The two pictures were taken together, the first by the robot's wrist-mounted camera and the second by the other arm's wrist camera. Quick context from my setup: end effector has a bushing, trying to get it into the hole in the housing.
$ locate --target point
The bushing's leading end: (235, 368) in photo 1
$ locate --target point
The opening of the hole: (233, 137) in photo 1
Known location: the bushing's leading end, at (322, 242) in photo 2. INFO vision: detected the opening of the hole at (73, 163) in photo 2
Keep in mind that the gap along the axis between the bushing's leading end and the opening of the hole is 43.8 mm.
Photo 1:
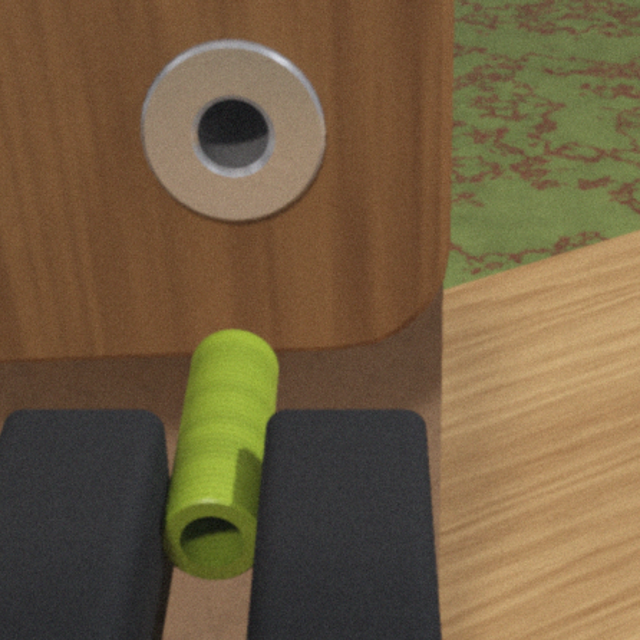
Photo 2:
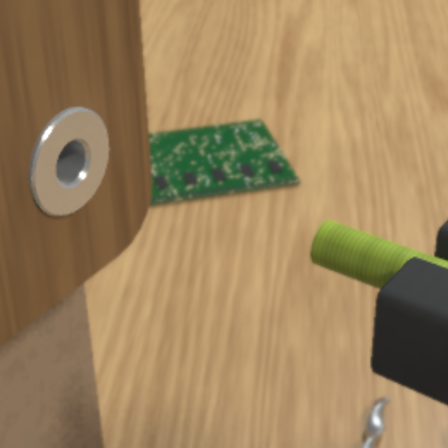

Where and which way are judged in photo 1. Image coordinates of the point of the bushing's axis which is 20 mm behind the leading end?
(212, 535)
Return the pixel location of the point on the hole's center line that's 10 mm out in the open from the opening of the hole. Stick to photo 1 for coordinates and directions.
(229, 179)
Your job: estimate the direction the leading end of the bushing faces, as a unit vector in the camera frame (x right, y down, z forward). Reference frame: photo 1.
[0.00, -0.62, 0.79]
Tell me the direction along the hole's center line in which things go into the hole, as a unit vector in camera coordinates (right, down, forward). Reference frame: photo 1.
[-0.03, -0.62, 0.78]
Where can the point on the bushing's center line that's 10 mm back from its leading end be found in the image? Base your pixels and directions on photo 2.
(390, 267)
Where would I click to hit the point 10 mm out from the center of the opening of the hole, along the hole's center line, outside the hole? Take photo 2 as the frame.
(121, 180)
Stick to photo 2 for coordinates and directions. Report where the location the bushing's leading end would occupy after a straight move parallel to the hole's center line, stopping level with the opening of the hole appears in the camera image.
(80, 158)
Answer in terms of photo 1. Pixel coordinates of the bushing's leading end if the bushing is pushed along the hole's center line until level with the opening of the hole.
(250, 135)
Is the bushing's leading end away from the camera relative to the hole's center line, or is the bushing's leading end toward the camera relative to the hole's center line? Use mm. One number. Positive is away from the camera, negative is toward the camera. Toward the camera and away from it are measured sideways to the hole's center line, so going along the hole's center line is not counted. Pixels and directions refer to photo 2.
1
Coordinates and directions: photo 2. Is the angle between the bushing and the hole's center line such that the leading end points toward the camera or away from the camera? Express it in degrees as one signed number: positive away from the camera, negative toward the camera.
2
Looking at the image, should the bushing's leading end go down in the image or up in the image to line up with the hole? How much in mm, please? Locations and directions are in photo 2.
Down, 1 mm
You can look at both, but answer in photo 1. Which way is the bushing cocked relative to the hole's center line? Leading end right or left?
Right
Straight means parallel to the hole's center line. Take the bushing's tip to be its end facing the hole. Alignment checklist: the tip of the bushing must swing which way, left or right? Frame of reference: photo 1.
left
